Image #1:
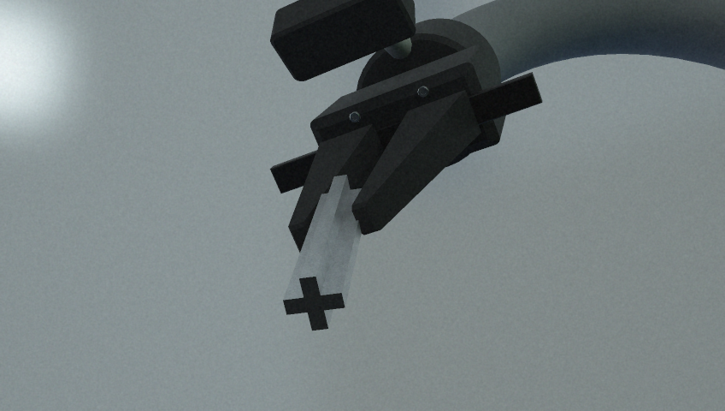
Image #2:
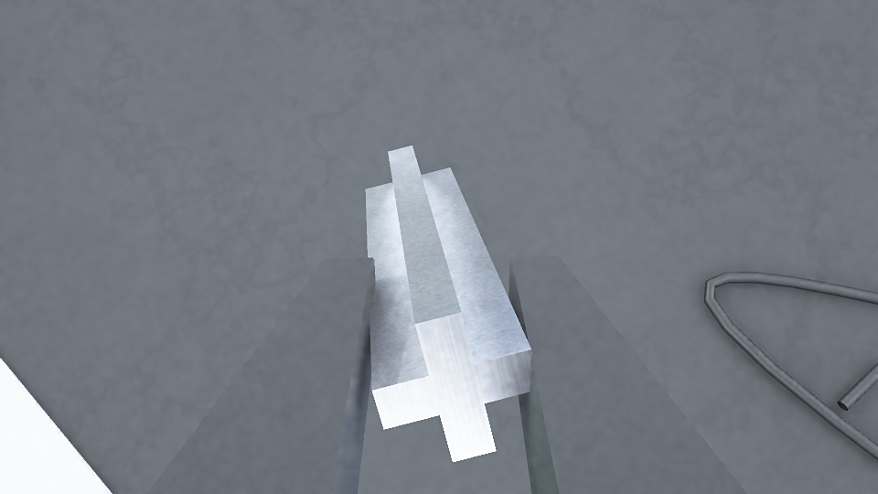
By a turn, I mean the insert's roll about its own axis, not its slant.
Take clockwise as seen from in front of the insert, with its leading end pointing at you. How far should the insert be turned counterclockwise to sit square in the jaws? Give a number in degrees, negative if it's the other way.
+13
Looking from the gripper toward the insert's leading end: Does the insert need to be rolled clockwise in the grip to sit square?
yes
